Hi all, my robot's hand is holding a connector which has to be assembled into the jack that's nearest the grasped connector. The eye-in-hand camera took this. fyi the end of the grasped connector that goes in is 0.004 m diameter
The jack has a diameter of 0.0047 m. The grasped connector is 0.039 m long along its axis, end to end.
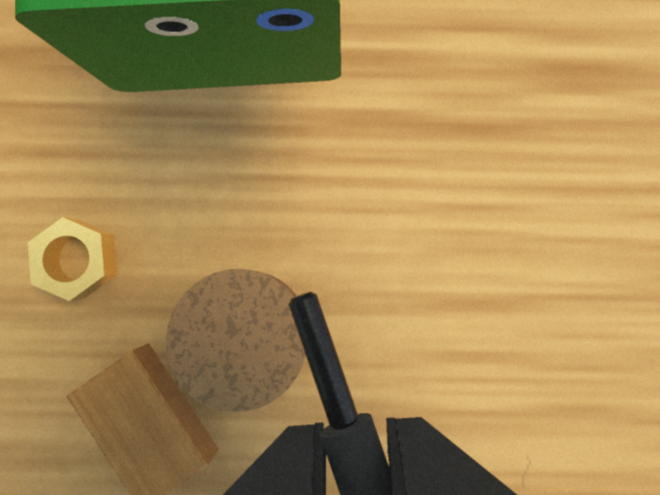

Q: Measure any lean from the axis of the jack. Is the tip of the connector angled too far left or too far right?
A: Too far left
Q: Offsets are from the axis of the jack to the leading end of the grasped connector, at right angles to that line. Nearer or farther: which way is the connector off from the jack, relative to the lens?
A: Farther
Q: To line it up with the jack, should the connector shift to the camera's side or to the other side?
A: the camera's side
